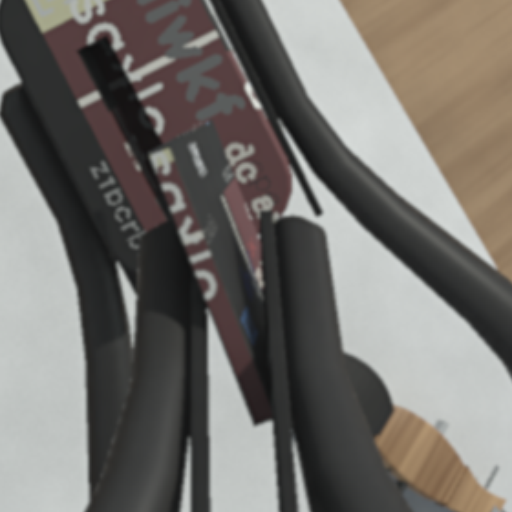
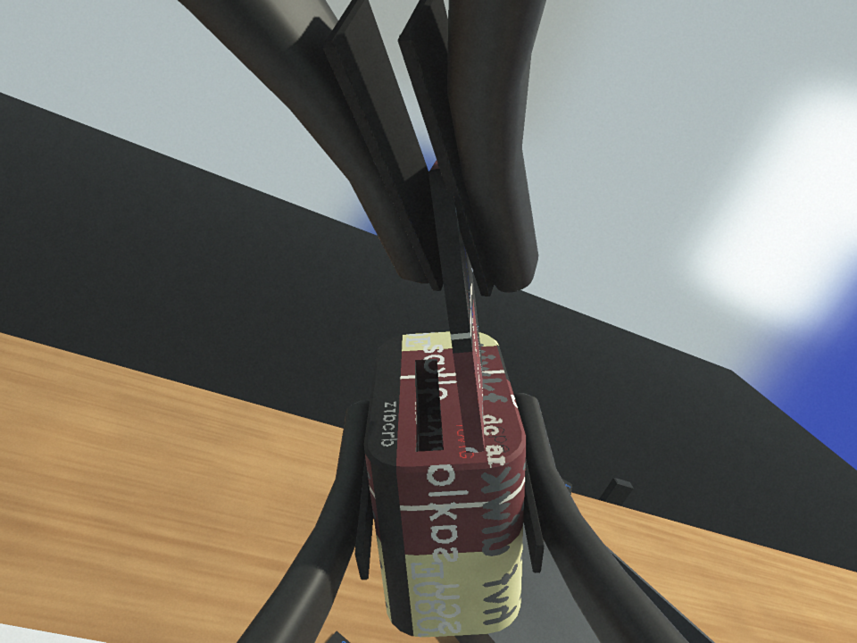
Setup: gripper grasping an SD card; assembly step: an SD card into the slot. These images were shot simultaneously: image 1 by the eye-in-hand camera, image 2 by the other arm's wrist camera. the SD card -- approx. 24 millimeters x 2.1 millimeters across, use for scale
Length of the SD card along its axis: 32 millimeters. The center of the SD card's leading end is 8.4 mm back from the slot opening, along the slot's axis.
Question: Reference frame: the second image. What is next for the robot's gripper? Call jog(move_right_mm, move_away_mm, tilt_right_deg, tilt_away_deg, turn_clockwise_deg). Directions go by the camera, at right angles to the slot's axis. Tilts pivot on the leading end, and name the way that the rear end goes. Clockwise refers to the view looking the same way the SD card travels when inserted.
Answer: jog(-7.1, 12.6, 5, -4, -6)
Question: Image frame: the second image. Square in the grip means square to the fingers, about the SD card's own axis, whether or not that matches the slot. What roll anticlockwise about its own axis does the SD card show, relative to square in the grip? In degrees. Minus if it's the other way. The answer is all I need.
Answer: 19
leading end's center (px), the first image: (243, 222)
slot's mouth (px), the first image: (141, 139)
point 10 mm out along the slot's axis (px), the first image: (135, 149)
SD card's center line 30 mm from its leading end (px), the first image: (214, 280)
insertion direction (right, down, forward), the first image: [0.00, -0.03, 1.00]
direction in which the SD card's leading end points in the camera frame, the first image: [0.10, -0.01, 0.99]
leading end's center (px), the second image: (475, 398)
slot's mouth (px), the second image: (427, 399)
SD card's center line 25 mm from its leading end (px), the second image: (453, 217)
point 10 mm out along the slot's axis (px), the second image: (423, 345)
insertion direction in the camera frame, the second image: [0.05, 0.90, 0.44]
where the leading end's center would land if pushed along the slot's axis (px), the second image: (476, 447)
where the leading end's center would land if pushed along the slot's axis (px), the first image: (241, 209)
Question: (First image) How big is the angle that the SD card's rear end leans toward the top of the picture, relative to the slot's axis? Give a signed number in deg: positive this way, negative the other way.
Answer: 1
